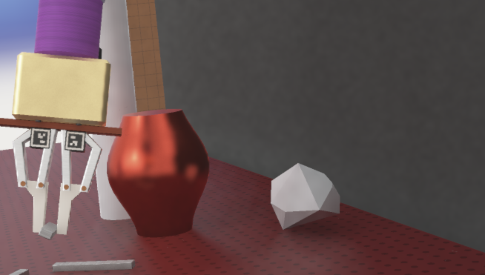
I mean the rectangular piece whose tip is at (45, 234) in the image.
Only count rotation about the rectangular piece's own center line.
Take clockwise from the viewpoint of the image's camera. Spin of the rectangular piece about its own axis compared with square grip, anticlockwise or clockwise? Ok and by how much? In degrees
Clockwise, 18°
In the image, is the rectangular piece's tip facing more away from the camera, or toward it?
Toward
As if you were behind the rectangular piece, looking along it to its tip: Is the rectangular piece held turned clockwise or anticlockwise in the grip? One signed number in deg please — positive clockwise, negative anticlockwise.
-18
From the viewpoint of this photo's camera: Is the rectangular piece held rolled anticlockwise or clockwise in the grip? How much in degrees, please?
Clockwise, 18°
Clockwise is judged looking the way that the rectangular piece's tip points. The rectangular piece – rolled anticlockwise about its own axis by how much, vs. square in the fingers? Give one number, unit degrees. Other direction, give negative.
+18
